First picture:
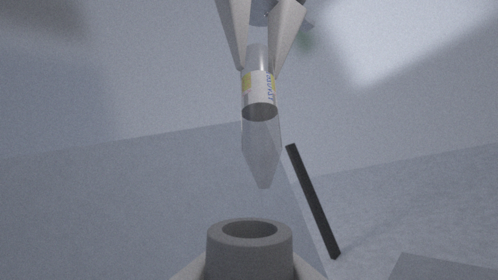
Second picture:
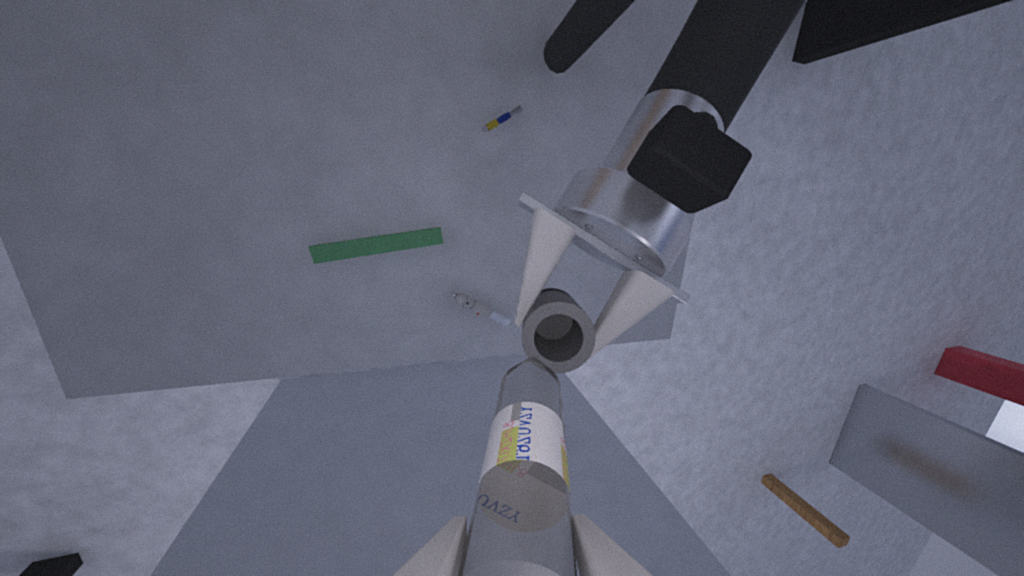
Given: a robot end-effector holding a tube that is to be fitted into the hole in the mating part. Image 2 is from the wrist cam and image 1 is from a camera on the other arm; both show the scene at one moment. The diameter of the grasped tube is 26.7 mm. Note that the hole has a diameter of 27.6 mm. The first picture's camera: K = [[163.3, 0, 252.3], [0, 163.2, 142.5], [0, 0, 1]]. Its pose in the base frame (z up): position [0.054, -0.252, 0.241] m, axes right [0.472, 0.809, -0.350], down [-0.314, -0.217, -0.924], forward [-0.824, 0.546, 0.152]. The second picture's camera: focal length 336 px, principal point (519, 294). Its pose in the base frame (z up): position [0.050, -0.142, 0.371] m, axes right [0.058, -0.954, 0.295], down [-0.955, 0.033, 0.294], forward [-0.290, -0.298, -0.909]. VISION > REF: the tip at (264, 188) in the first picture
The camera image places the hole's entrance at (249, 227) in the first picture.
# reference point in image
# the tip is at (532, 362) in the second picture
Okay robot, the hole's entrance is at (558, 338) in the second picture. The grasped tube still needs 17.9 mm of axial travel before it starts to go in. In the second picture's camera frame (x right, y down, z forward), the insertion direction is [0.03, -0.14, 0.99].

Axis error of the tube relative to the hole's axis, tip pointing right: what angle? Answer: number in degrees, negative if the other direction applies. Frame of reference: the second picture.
+4
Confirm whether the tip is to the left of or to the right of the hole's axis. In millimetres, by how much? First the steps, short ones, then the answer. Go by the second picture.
Tip at (532, 362), hole at (558, 338)
Gap along the axis ≈ 17.9 mm
Pushed straight in, it lands at (532, 351)
Its miss has a component of 28.3 px left
Scale that way ≈ 1.79 px/mm
Offset = 28.3 / 1.79 = 15.8 mm
So: 15.8 mm left
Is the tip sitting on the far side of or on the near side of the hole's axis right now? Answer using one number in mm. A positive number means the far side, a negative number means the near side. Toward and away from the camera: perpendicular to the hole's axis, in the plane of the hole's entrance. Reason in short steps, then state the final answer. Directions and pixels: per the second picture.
The second picture: tip at (532, 362), hole at (558, 338)
The first picture: tip at (264, 188), hole at (249, 227)
Let g be the gap along the axis, d the offset away from the second picture's camera, and s the offset to the right in the second picture
s ≈ -15.8 mm
In the second picture it looks 7.6 mm out along the axis: 0.28 g + 0.95 d + 0.14 s = 7.6
In the first picture it looks 21.2 mm out along the axis: 0.96 g + 0.21 d - 0.19 s = 21.2
Solving: g = 17.8 mm, d = 5.1 mm
So: +5.1
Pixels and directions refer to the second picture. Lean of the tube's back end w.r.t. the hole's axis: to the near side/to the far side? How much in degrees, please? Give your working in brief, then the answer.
If it were straight, the tube would be seen about 19° from end-on
It's seen about 29° from end-on
Its back end leans 29 - 19 = 10° to the far side, so its tip points to the near side
So: 10° to the far side
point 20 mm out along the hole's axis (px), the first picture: (250, 186)
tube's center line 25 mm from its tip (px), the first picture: (261, 149)
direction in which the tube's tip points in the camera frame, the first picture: [0.04, 0.94, -0.35]
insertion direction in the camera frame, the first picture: [-0.01, 0.98, -0.19]
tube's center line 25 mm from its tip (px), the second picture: (530, 390)
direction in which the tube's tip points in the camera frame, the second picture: [0.07, -0.30, 0.95]
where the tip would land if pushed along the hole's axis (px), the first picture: (264, 220)
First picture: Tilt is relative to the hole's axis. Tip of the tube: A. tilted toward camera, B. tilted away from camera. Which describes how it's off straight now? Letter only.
A
